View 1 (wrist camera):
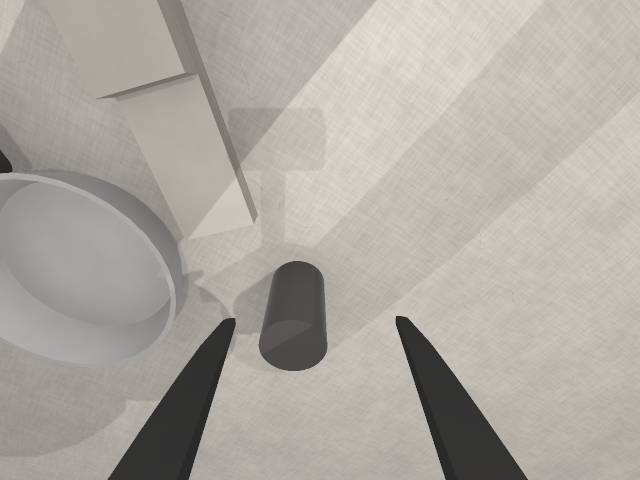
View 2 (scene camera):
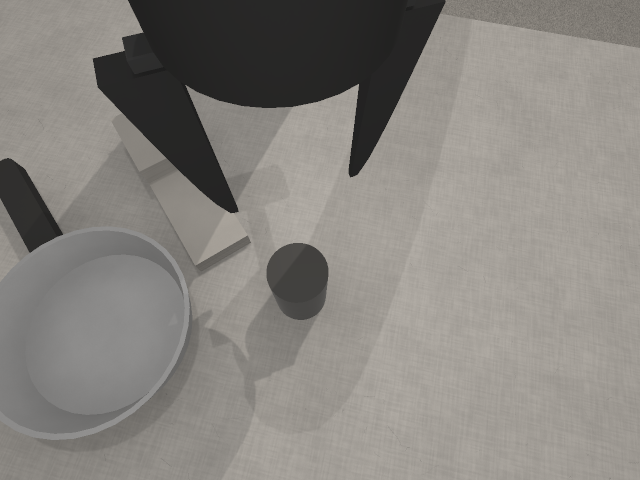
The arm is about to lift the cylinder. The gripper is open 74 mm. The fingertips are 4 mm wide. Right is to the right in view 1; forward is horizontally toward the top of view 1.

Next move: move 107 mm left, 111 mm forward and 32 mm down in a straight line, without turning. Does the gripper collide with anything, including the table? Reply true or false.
false
